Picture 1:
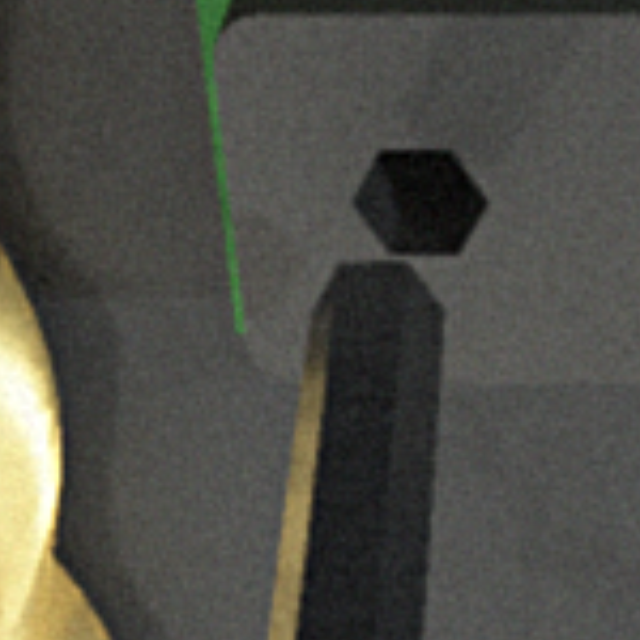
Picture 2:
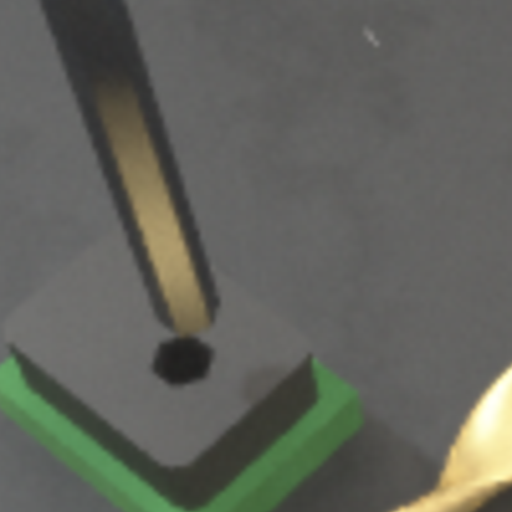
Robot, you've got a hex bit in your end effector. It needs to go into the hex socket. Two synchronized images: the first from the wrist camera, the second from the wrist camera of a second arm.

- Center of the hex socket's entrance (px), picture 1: [420, 202]
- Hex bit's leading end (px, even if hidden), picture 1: [378, 308]
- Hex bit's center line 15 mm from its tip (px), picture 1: [362, 469]
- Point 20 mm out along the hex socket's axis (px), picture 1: [378, 405]
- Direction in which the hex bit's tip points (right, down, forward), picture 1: [-0.06, -0.59, 0.80]
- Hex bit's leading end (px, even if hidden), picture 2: [190, 314]
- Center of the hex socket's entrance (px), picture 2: [182, 360]
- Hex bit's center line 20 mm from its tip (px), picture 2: [145, 183]
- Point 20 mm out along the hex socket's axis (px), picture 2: [147, 245]
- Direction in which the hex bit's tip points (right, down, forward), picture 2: [0.05, 0.51, 0.86]
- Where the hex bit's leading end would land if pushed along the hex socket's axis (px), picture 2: [202, 358]
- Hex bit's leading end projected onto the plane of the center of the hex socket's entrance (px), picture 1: [395, 230]

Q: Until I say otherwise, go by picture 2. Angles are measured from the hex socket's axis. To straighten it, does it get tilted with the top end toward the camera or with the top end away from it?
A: Top toward

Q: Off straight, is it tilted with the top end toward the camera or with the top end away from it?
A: Top away

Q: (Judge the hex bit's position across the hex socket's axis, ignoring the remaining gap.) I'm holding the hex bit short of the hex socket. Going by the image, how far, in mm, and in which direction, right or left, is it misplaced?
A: 2.1 mm, right

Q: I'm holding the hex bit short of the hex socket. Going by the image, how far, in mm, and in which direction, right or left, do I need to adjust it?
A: 2.1 mm, left

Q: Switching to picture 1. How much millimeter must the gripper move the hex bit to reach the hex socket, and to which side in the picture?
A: 1.0 mm to the right
